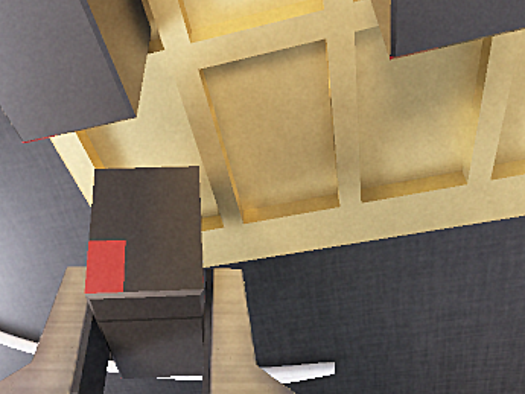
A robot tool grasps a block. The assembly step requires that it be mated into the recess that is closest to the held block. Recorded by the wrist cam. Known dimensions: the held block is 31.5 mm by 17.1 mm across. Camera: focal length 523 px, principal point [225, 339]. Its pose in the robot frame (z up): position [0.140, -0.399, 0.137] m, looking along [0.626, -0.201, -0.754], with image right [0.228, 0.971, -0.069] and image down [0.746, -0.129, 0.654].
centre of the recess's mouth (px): [151, 172]
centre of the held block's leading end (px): [157, 225]
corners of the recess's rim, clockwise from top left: [59, 103], [173, 75], [224, 227], [135, 243]
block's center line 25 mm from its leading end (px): [155, 342]
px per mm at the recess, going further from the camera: 4.1
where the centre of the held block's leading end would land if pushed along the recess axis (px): [161, 188]
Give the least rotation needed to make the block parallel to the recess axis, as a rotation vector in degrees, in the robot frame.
[1, -8, 0]
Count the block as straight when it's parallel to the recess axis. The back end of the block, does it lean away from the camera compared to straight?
Yes
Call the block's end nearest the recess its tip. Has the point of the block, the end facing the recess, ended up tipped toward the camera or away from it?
Toward the camera
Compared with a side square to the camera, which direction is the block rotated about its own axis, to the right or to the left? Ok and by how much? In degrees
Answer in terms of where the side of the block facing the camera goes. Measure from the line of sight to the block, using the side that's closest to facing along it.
left, 6°
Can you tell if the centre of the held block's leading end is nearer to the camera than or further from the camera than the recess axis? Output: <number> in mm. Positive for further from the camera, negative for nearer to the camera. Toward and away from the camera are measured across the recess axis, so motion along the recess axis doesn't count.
4
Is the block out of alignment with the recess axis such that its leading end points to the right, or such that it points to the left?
left
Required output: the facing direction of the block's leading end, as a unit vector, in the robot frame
[-0.40, -0.02, -0.92]
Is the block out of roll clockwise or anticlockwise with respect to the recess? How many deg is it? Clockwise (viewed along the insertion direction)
clockwise, 14°
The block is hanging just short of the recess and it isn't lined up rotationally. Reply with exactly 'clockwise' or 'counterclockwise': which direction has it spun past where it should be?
clockwise
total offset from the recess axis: 4 mm
